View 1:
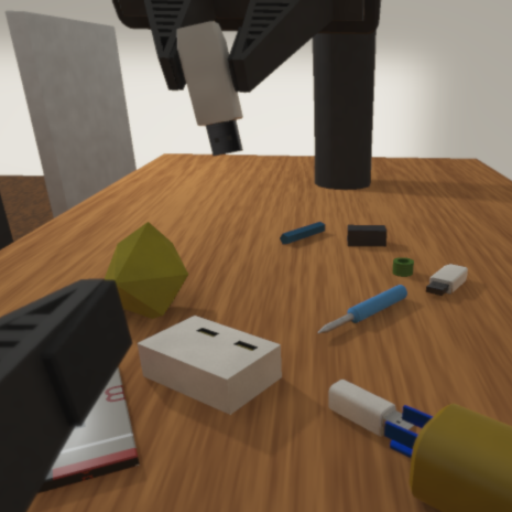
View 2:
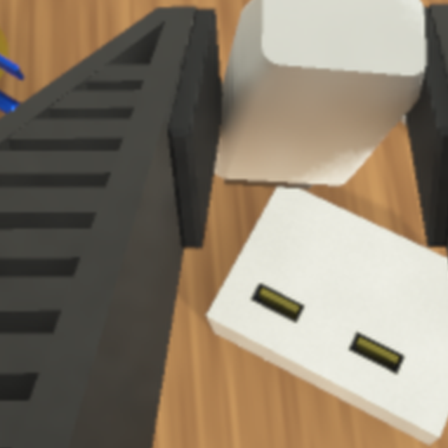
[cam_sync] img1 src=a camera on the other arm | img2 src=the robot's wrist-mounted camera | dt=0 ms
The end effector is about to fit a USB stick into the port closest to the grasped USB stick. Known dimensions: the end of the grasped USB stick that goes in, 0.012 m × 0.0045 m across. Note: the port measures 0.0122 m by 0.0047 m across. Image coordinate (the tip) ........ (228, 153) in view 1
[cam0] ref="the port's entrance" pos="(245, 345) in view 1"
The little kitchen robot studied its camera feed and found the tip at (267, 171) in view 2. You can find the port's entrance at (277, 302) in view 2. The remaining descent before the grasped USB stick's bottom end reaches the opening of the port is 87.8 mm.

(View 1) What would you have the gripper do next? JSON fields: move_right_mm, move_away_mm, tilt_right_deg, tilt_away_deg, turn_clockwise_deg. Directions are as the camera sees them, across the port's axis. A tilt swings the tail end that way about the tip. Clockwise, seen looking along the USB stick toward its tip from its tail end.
{"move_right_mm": 1.3, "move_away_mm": -3.5, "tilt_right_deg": 10, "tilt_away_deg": -9, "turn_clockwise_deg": 27}
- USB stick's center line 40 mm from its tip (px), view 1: (202, 44)
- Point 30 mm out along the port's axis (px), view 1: (241, 287)
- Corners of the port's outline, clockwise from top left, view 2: (259, 281), (305, 305), (296, 323), (249, 299)
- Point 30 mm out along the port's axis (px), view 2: (271, 266)
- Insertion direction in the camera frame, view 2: [0.01, 0.46, 0.89]
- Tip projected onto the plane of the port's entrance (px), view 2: (287, 315)
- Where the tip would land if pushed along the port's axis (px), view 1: (242, 342)
